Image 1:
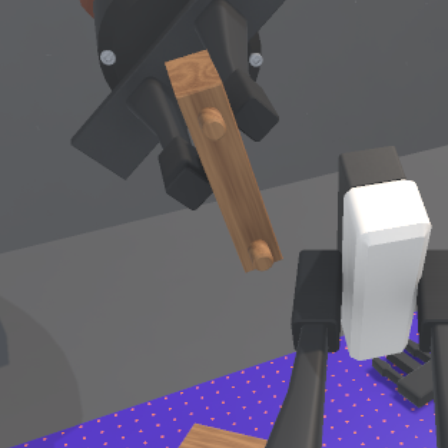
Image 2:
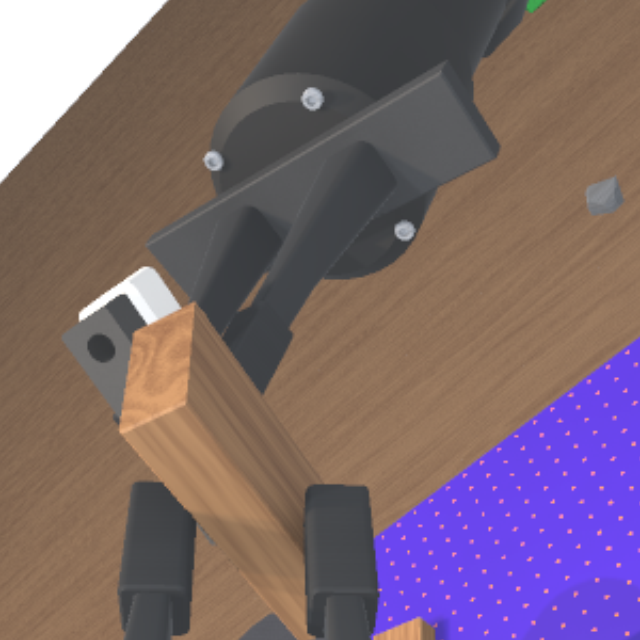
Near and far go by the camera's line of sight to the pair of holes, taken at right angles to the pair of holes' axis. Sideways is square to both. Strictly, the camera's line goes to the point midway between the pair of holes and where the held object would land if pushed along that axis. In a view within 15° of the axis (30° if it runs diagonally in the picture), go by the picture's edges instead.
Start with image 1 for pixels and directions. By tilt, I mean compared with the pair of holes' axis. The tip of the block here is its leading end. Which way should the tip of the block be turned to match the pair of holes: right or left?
Left
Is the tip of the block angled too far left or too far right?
Too far right
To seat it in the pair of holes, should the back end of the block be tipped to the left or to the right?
right
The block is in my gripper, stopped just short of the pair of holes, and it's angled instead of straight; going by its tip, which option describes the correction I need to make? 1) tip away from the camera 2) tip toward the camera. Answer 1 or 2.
1
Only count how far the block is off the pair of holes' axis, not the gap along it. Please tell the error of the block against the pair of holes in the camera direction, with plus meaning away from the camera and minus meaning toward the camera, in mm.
-1.9 mm
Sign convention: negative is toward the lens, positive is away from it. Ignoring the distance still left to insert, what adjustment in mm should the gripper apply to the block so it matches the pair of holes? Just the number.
1.9
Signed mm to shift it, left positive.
-27.5 mm
